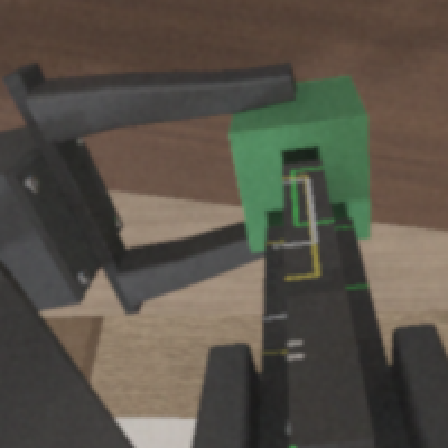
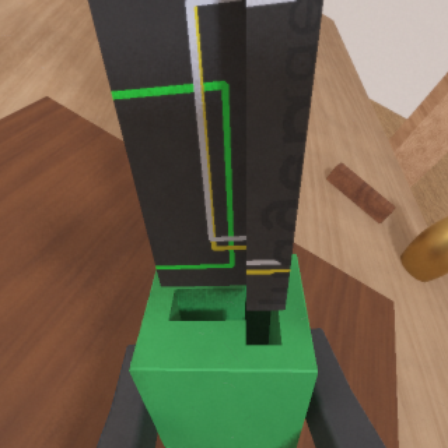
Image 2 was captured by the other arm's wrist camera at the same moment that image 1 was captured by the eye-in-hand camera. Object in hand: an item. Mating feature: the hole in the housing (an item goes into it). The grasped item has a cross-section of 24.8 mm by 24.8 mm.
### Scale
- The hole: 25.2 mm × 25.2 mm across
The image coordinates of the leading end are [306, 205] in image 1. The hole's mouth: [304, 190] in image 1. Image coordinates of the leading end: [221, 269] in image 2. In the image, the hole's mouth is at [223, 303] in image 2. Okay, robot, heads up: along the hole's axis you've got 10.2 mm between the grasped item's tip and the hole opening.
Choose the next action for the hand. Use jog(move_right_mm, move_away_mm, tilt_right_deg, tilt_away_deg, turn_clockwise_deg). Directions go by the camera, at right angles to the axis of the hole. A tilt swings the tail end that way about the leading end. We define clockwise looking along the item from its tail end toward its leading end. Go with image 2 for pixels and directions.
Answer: jog(0.0, -0.1, 0, 0, 0)
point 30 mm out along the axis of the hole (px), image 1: [310, 241]
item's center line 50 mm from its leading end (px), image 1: [318, 315]
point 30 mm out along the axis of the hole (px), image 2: [214, 178]
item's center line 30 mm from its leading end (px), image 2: [209, 109]
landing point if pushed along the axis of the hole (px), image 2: [223, 303]
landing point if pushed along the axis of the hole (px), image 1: [305, 190]
